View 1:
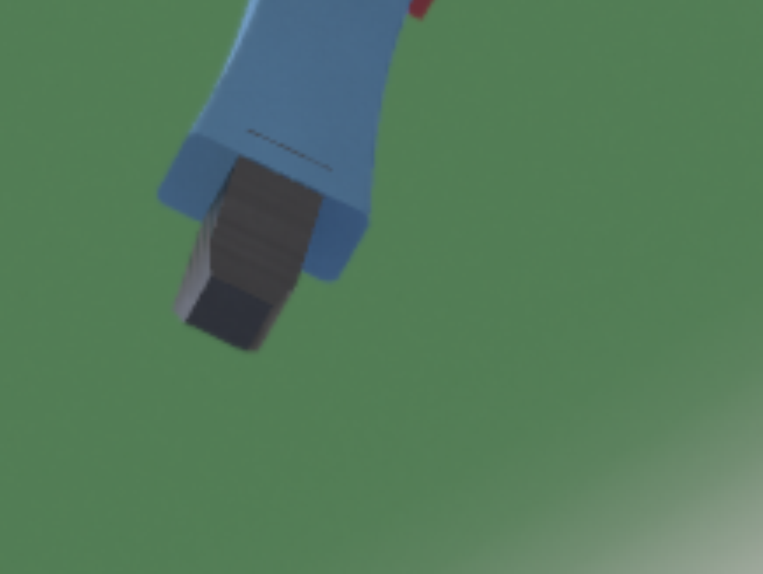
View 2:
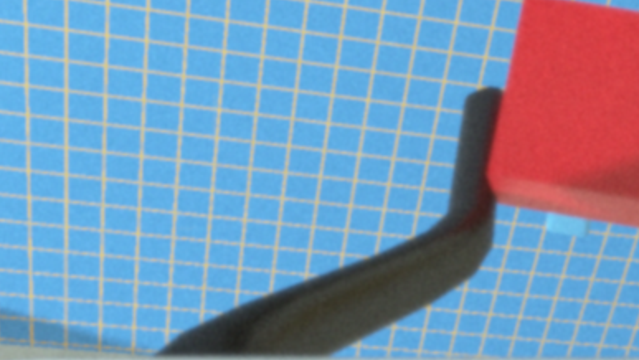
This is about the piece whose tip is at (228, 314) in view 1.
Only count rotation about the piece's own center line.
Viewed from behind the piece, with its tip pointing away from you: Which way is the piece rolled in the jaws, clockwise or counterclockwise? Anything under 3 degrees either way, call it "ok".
clockwise
